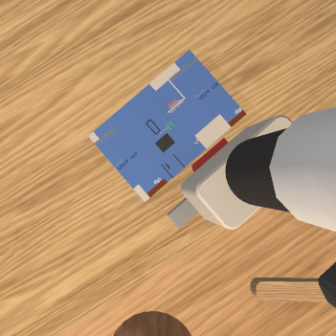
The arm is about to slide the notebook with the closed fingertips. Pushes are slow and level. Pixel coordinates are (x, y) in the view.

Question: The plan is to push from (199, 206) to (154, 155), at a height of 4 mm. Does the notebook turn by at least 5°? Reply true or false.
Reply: true
